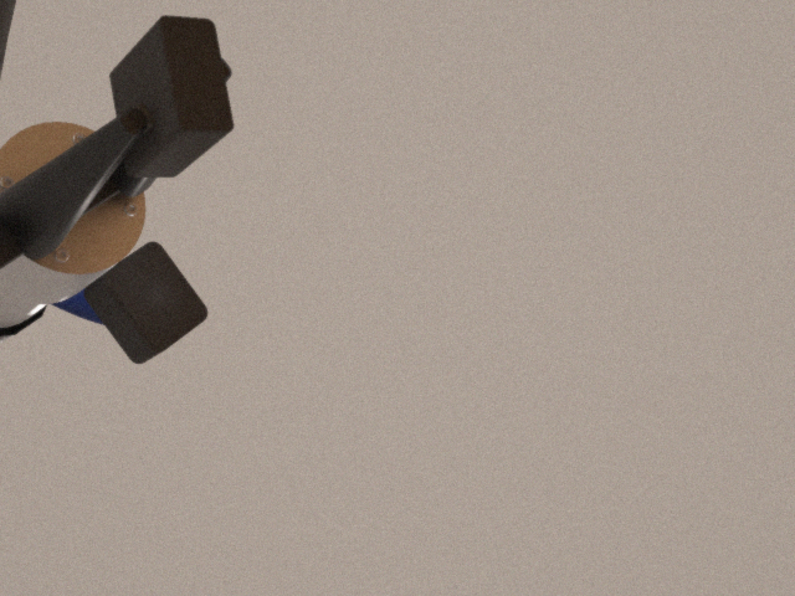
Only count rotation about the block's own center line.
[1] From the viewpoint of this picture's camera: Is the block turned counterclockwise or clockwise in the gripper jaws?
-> clockwise
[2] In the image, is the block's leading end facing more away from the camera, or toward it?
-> toward
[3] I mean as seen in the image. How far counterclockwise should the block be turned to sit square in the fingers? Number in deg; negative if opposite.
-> 30
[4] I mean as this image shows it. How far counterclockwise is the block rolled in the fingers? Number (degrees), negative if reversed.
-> -30
